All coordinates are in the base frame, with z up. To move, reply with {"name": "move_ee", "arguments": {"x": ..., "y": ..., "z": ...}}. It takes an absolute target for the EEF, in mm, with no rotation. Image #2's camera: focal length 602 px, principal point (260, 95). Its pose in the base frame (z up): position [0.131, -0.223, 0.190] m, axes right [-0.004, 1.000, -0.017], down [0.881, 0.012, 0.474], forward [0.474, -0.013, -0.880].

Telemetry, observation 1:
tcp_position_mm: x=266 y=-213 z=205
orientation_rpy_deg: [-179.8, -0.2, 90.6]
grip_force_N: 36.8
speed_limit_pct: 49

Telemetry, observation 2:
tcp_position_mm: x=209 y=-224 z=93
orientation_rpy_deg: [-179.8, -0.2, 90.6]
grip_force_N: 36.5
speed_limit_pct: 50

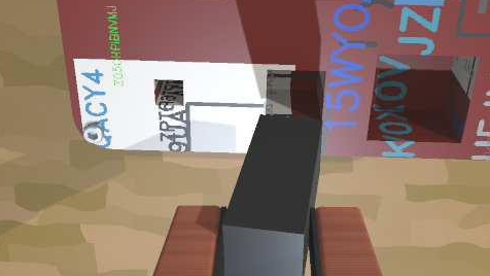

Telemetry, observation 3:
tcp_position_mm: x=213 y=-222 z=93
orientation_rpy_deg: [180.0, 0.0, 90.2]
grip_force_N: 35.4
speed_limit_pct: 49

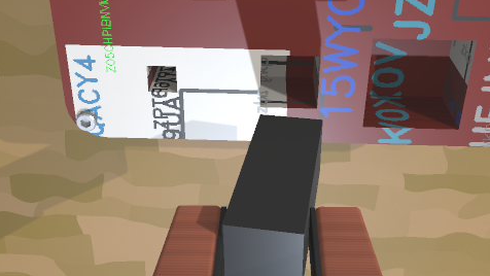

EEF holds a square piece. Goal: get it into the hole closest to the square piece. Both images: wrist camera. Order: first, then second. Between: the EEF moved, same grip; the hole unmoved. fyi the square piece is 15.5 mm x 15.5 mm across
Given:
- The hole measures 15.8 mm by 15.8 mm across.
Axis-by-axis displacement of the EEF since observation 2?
x=4 y=2 z=0
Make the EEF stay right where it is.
{"name": "move_ee", "arguments": {"x": 213, "y": -222, "z": 93}}
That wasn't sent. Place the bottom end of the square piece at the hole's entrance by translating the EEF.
{"name": "move_ee", "arguments": {"x": 204, "y": -222, "z": 76}}
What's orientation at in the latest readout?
[180.0, 0.0, 90.2]
